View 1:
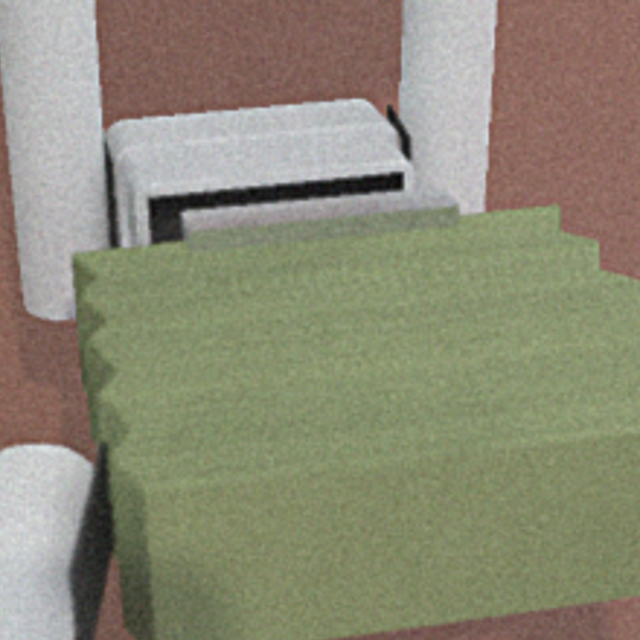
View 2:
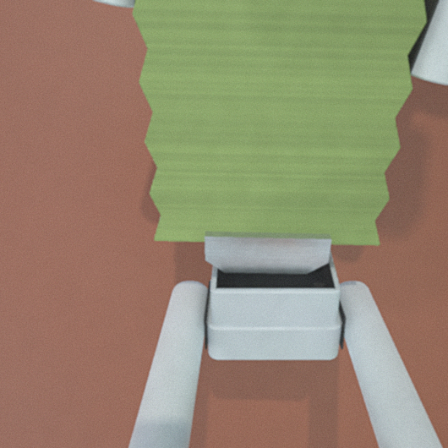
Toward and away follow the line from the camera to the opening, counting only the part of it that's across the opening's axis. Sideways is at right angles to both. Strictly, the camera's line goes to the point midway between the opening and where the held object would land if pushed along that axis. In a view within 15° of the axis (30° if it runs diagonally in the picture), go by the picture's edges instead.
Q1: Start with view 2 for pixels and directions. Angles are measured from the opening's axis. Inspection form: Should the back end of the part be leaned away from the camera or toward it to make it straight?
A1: The back end should be leaned 1.5° away from the camera.
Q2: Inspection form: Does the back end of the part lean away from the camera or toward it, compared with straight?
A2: The back end leans 1.5° toward the camera.
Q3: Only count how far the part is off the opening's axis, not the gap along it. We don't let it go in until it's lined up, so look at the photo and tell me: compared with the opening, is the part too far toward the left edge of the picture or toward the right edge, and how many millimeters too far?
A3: Toward the left edge, 3 mm
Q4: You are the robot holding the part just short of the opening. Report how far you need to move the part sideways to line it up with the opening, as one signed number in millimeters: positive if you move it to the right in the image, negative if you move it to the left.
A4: +3 mm
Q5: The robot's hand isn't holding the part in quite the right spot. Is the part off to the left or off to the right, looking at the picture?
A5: It's off to the left.
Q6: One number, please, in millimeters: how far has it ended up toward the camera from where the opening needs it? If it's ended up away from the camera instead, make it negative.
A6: +1 mm
